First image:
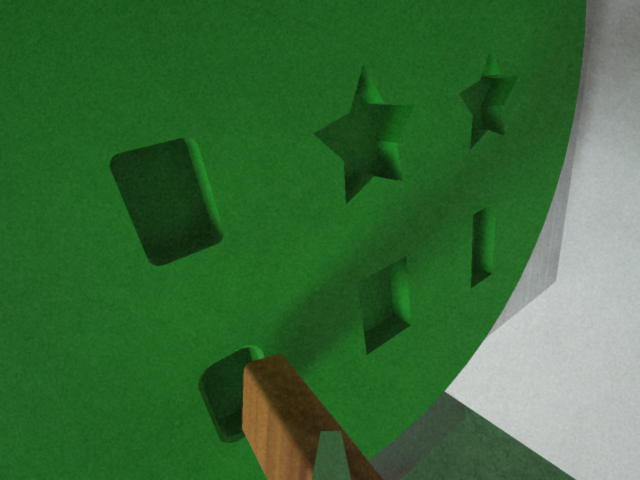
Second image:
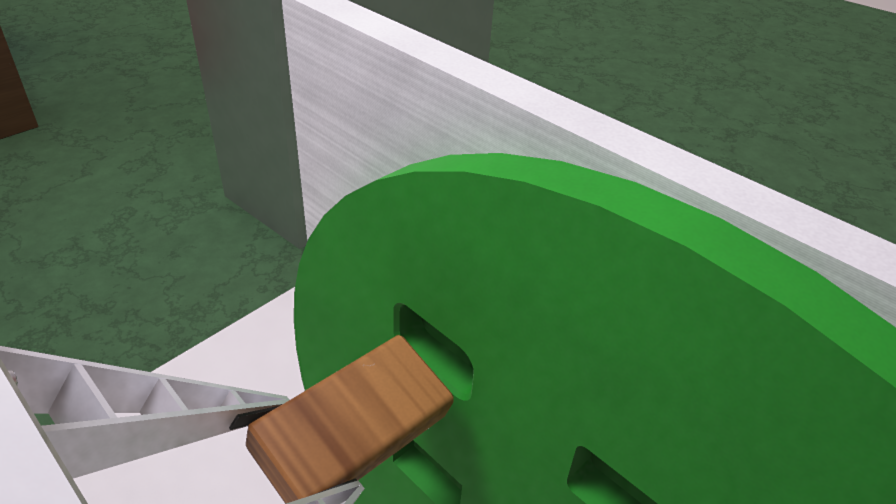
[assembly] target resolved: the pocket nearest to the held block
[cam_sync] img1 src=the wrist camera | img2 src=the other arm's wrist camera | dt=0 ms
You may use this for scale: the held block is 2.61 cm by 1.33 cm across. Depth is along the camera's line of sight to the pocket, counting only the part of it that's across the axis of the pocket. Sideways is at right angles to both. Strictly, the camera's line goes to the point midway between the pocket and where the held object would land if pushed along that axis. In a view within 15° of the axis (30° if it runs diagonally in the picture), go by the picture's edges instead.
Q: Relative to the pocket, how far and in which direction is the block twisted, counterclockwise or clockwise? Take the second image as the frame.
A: It's twisted 16° clockwise.

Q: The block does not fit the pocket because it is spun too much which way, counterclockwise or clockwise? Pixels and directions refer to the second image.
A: clockwise

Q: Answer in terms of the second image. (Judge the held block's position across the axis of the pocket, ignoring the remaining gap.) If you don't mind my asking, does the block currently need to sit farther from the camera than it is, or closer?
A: closer

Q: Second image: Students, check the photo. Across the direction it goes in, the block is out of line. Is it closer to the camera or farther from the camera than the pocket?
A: Farther

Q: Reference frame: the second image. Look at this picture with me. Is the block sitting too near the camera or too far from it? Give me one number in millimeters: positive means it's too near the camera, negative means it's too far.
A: -4.0 mm

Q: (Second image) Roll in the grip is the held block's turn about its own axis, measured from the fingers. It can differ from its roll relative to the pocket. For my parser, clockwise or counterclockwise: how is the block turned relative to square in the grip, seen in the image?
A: clockwise

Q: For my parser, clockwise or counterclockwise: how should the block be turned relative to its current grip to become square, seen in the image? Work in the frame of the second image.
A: counterclockwise

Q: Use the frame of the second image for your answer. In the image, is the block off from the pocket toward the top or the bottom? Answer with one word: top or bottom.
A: bottom

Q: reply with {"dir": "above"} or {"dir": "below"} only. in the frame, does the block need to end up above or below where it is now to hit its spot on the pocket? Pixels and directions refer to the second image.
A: {"dir": "above"}

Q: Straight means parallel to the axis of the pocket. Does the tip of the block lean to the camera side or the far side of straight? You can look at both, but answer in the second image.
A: It leans to the far side, by 2°.
